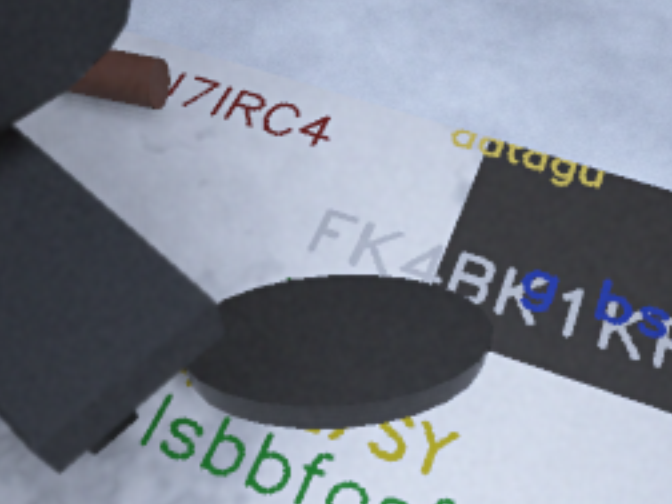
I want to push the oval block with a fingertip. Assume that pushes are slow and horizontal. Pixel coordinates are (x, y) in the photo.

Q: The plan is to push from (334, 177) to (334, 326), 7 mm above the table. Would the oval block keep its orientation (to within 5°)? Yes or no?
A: Yes
